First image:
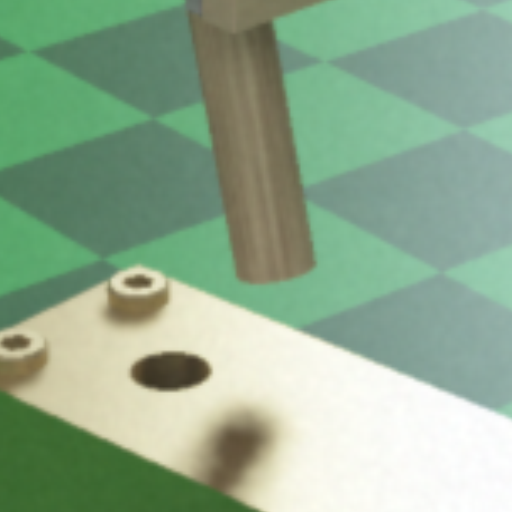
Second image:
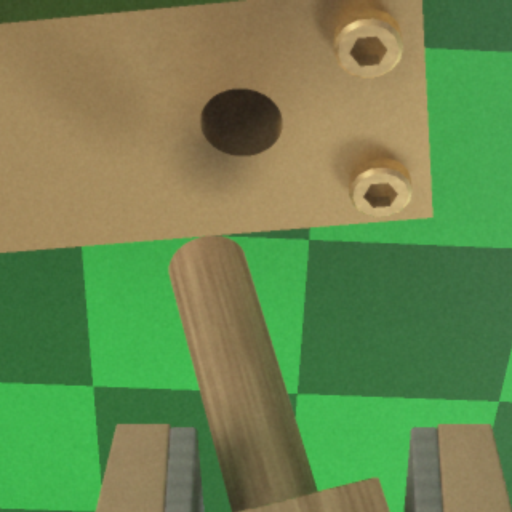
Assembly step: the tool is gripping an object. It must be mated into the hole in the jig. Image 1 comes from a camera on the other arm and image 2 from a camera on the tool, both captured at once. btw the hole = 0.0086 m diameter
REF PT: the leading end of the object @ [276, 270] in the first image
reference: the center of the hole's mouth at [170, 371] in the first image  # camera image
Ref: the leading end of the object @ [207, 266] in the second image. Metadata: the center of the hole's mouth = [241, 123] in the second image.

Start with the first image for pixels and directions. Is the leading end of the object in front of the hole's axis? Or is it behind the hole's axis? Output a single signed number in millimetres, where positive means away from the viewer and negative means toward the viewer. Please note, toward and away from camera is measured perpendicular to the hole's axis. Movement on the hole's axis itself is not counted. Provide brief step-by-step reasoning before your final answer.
The first image: tip at [276, 270], hole at [170, 371]
The second image: tip at [207, 266], hole at [241, 123]
Let g be the gap along the axis, d the offset away from the first image's camera, and s the offset to the right in the first image
s ≈ 11.2 mm
In the first image it looks 10.1 mm out along the axis: 0.87 g + 0.49 d - 0.01 s = 10.1
In the second image it looks -3.1 mm across the axis (right is positive): 0.81 d - 0.59 s = -3.1
Solving: g = 9.3 mm, d = 4.3 mm
Final answer: 4.3
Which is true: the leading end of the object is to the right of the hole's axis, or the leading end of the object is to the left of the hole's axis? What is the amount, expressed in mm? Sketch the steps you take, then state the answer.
Tip at [276, 270], hole at [170, 371]
Gap along the axis ≈ 9.2 mm
Pushed straight in, it lands at [277, 347]
Its miss has a component of 107.6 px to the right
Scale that way ≈ 9.63 px/mm
Offset = 107.6 / 9.63 = 11.2 mm
Final answer: Right, 11.2 mm
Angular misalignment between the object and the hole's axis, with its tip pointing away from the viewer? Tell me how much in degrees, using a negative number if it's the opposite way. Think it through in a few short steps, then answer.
If it were straight, the object would be seen about 63° from end-on
It's seen about 73° from end-on
Its rear end leans 73 - 63 = 10° away from the viewer, so its tip points toward the viewer
Final answer: -10
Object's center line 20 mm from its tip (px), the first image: [242, 84]
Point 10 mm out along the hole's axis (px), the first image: [167, 285]
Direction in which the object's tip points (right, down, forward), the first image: [0.16, 0.92, 0.37]
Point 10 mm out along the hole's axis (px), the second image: [239, 187]
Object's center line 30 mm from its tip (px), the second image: [268, 478]
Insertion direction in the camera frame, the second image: [0.00, -0.81, 0.58]
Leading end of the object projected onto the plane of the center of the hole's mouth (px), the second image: [210, 208]
